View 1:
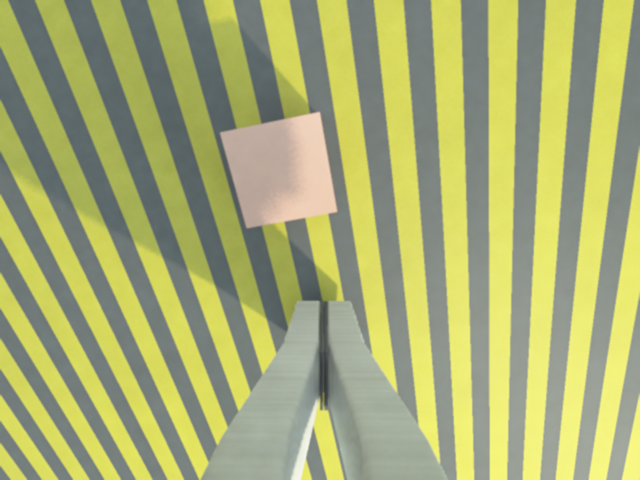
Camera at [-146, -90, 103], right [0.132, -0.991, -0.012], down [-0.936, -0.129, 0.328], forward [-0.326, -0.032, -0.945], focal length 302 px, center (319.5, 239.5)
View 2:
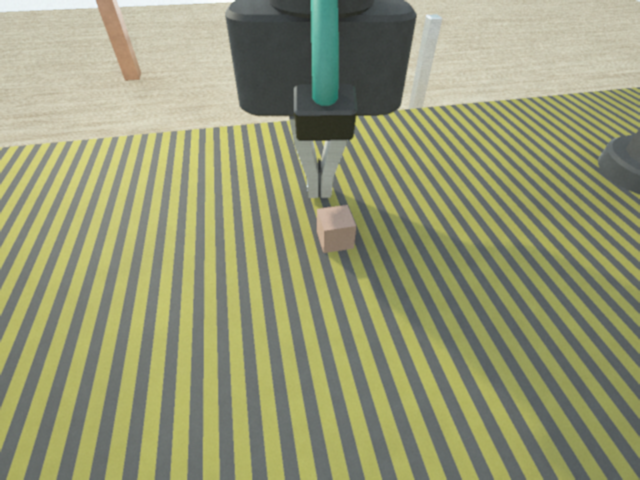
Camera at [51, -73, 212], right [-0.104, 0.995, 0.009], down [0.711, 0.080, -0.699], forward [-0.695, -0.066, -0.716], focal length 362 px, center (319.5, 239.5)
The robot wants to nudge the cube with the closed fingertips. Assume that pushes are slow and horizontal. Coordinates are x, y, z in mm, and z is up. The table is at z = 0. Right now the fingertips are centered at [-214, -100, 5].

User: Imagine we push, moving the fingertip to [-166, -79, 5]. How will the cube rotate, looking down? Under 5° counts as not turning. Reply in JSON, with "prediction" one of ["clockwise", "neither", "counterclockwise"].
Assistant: {"prediction": "clockwise"}

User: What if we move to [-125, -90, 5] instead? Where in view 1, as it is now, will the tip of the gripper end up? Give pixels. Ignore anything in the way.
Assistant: [333, 54]

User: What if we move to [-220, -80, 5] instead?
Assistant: [271, 332]
